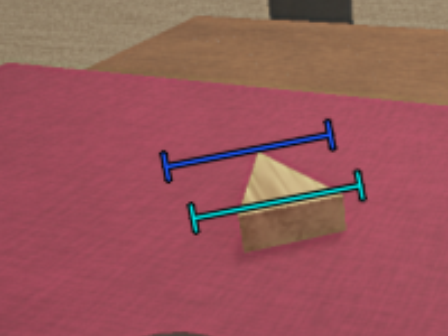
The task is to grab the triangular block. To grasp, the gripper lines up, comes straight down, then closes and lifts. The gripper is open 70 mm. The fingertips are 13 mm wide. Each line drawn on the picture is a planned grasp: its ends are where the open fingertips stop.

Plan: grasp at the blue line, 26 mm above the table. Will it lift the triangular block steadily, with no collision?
No.
